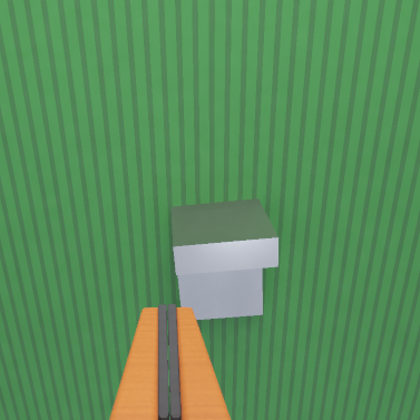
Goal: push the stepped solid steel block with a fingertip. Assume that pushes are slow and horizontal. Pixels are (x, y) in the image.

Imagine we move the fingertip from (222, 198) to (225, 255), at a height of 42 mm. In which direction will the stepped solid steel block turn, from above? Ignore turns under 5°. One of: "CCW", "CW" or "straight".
straight
